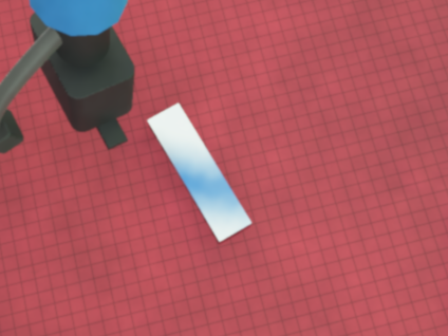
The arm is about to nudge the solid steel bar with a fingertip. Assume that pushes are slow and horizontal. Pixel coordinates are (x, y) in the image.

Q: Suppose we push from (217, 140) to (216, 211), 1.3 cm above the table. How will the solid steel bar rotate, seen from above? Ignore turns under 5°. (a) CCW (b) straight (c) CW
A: c

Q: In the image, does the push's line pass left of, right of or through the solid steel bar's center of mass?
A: Right of it

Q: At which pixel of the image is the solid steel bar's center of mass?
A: (198, 173)

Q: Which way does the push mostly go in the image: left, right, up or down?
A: down
